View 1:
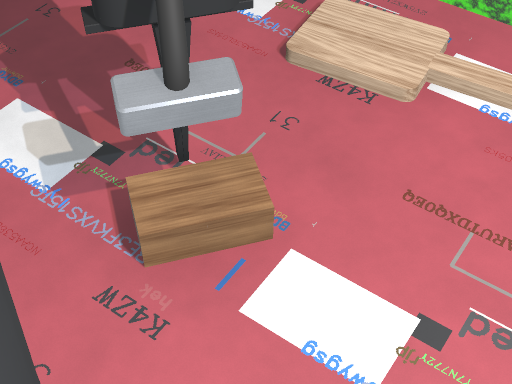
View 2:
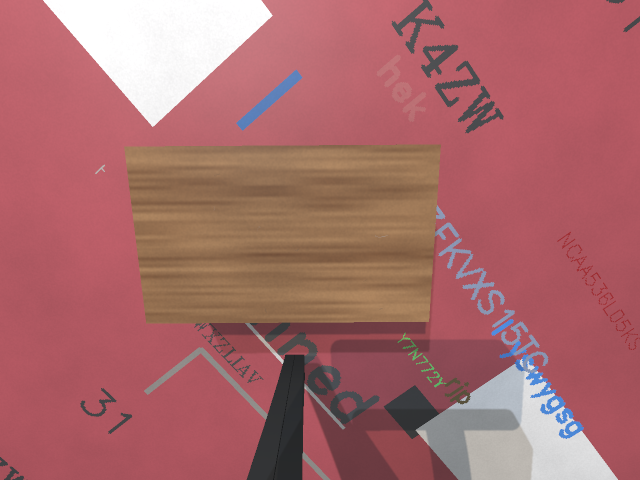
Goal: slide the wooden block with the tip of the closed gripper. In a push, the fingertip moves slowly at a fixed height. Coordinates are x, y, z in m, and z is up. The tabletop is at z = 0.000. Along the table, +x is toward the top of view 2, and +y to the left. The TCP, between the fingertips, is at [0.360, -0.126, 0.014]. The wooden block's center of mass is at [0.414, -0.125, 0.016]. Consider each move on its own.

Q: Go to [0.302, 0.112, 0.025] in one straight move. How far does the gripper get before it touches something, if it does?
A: All the way

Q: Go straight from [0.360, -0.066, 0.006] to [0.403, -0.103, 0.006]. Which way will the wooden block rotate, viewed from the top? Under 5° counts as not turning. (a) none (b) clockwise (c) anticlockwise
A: b

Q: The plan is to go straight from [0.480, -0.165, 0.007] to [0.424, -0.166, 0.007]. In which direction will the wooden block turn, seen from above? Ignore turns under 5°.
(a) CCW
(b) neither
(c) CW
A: c

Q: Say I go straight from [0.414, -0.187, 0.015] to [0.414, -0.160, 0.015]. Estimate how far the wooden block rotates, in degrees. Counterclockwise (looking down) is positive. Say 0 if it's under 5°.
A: 0

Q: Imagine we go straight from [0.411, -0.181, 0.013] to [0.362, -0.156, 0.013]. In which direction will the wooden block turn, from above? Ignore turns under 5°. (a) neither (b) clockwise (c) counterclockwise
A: b

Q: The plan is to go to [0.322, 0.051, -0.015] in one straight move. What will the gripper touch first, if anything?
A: The table

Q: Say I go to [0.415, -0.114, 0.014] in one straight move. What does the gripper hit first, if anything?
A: The wooden block

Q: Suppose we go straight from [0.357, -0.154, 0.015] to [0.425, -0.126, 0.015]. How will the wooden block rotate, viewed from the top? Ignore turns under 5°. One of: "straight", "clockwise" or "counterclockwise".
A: counterclockwise

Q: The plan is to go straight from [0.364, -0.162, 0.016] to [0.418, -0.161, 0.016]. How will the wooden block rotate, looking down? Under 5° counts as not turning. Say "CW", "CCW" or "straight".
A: CCW

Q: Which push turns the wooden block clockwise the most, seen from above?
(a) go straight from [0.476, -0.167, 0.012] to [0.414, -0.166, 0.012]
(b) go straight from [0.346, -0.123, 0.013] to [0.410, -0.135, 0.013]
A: (a)
